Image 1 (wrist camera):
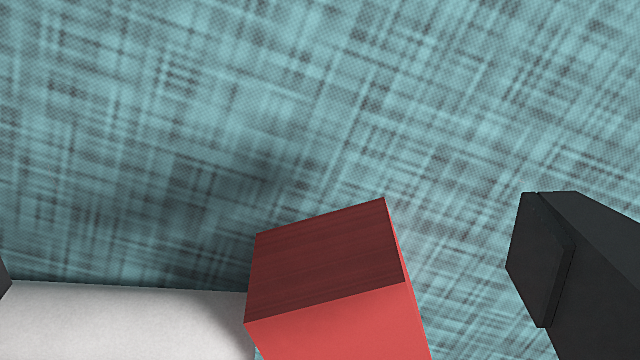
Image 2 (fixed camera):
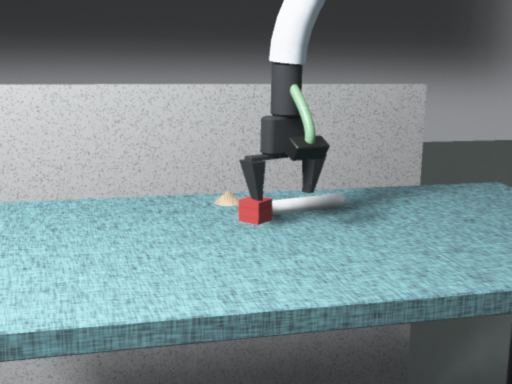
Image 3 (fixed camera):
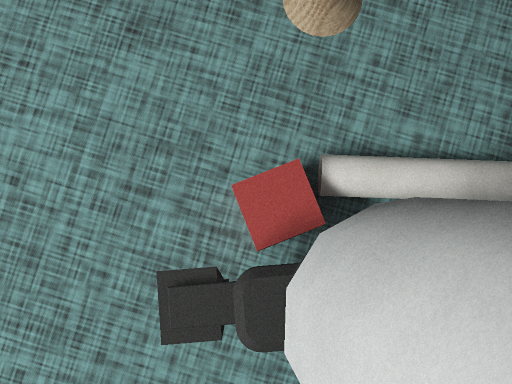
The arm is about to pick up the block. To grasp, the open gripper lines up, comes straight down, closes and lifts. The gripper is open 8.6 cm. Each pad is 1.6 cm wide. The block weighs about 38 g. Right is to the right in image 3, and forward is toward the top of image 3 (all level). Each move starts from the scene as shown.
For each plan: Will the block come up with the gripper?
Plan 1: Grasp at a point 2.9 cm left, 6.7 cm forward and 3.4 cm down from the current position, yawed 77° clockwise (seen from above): No
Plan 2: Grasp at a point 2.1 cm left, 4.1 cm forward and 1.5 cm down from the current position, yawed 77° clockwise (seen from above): Yes
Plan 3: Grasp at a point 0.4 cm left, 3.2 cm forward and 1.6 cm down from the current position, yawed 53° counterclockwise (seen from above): No
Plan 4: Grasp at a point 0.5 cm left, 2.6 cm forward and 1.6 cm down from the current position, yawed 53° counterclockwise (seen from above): No
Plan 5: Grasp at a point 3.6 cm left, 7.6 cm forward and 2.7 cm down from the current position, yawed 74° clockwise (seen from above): No
